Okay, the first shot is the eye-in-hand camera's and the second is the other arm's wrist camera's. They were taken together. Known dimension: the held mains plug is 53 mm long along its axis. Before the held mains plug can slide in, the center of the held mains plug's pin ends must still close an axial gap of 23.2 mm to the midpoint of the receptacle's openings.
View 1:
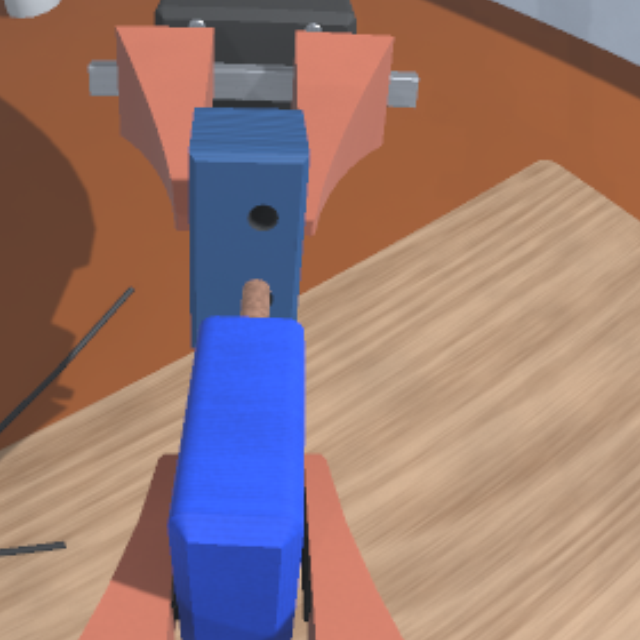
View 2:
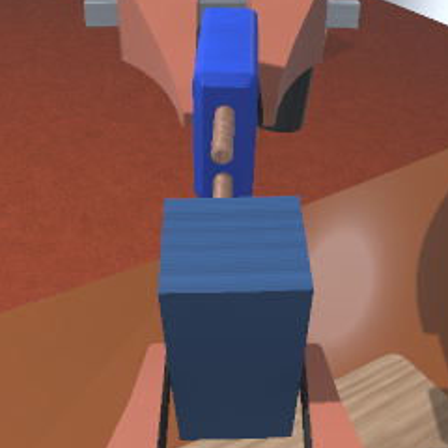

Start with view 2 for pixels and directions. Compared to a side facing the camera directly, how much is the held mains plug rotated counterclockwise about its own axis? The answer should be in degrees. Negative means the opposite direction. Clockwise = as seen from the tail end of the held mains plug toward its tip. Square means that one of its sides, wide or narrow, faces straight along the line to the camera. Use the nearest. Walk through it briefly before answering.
Across its tip, its midline runs from (211, 192) to (231, 192)
Square to the camera, that would run from (211, 191) to (231, 193)
So it's rolled about 2° clockwise
=> -2
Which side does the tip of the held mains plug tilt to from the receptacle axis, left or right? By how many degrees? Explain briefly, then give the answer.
Tip at (221, 192)
50 mm back along its center line: (228, 70)
If it were straight, that would be at (218, 68)
The difference has a component of 10.4 px right
At about 3.67 px/mm, that's 10.4 / 3.67 = 2.8 mm
Its tail end leans asin(2.8 / 50) = 3° that way, so its tip points left
=> left, 3°
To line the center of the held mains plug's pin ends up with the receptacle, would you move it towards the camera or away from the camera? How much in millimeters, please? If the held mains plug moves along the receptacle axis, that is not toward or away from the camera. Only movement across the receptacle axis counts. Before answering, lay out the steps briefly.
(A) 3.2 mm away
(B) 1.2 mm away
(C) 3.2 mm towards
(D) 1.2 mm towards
View 2: tip at (221, 192), receptacle at (216, 281)
View 1: tip at (255, 333), receptacle at (261, 260)
Let g be the gap along the axis, d the offset away from view 2's camera, and s the offset to the right in view 2
s ≈ 1.3 mm
In view 2 it looks 18.6 mm out along the axis: 0.77 g - 0.64 d = 18.6
In view 1 it looks 12.2 mm out along the axis: 0.57 g + 0.82 d - 0.05 s = 12.2
Solving: g = 23.2 mm, d = -1.2 mm
=> B
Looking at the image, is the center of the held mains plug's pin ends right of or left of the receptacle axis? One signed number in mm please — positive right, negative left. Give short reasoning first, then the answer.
Tip at (221, 192), receptacle at (216, 281)
Gap along the axis ≈ 23.2 mm
Pushed straight in, it lands at (223, 276)
Its miss has a component of 7.1 px right
Scale that way ≈ 5.42 px/mm
Offset = 7.1 / 5.42 = 1.3 mm
=> 1.3
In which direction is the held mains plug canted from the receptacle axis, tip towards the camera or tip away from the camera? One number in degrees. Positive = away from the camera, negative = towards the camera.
-1
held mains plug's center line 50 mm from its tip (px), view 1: (236, 597)
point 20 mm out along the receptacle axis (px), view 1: (263, 327)
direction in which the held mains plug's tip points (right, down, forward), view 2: [-0.02, 0.60, -0.80]
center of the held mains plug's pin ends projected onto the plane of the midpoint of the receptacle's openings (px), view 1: (254, 254)
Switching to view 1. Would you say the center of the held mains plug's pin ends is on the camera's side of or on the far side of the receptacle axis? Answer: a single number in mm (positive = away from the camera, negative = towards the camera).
-1.4
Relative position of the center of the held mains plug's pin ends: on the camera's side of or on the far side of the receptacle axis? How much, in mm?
camera's side, 1.4 mm
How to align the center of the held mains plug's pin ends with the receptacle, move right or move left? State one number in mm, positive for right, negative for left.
1.2
